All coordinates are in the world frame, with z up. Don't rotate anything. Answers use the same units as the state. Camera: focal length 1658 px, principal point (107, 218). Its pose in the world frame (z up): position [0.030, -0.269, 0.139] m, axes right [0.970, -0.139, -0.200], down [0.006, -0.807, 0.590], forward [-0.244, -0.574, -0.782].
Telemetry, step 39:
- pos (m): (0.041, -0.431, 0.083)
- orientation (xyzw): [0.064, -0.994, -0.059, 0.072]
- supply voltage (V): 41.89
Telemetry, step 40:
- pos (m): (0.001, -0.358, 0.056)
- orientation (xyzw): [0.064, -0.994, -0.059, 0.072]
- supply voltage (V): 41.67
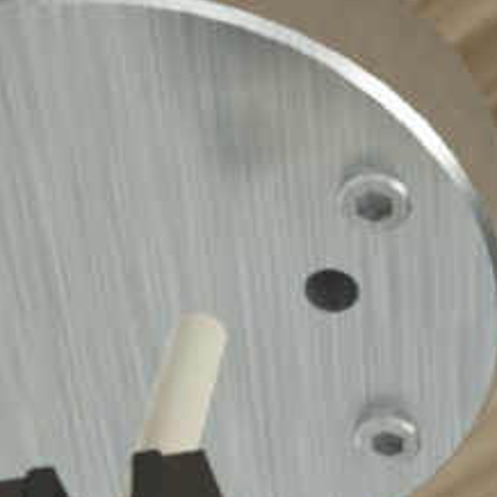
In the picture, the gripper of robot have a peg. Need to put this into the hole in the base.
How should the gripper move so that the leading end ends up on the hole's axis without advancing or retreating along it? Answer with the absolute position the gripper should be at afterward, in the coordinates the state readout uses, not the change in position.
(0.011, -0.365, 0.056)

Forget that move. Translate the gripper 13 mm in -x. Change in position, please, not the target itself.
(-0.013, 0.000, 0.000)

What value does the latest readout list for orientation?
[0.064, -0.994, -0.059, 0.072]
